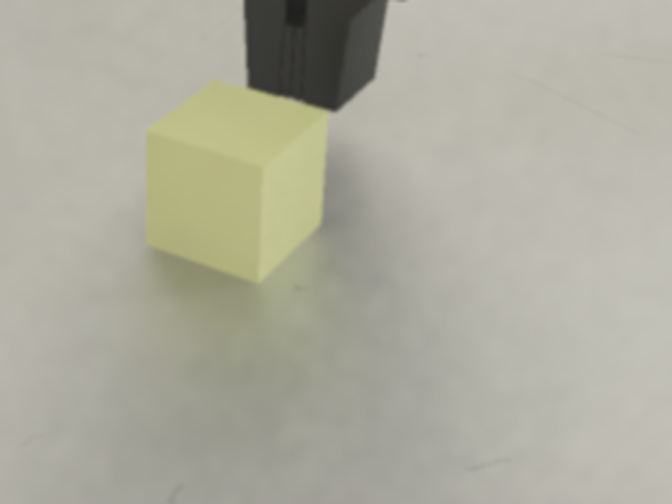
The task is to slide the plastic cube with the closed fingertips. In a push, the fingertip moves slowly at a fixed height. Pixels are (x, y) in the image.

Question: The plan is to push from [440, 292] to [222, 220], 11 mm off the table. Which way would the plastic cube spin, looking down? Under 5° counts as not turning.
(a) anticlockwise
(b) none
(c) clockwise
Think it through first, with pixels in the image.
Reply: In the image, it goes mostly left.
The center of mass is at [236, 178]. Projected to the push's height, it's at [235, 191].
The push's line passes below the center of mass.
Pushing left, below the center of mass, turns it clockwise.
Answer: c
